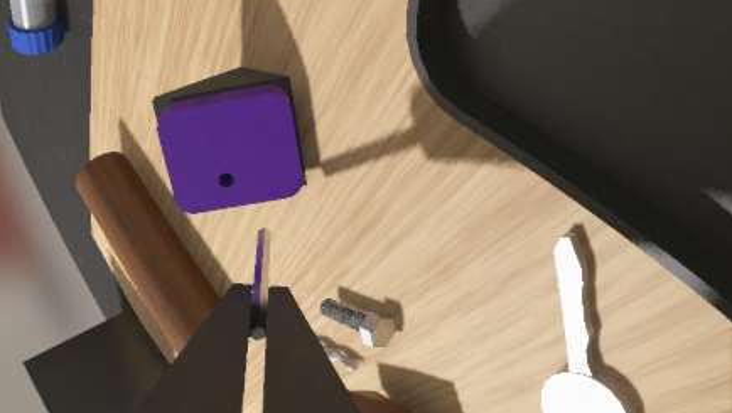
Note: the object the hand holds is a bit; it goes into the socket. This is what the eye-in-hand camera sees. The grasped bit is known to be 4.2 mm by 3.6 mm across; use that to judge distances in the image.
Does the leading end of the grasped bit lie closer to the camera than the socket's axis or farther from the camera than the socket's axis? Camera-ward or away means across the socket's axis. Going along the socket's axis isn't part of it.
Farther
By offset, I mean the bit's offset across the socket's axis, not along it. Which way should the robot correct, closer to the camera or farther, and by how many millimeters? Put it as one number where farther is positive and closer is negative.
-15 mm
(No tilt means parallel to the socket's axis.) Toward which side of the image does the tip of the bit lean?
Right
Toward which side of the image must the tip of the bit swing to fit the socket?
Left
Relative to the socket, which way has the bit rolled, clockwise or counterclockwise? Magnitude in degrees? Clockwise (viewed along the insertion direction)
Can't tell exactly from this view: somewhere between 19° clockwise and 11° counterclockwise. I'd look again from closer, or from another side.
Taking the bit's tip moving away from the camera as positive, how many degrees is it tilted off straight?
3°
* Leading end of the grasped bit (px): (264, 233)
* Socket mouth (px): (226, 180)
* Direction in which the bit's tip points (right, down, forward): [0.02, -0.43, 0.90]
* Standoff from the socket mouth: 4 mm
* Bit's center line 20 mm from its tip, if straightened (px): (266, 272)
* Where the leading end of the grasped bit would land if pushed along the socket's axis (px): (263, 227)
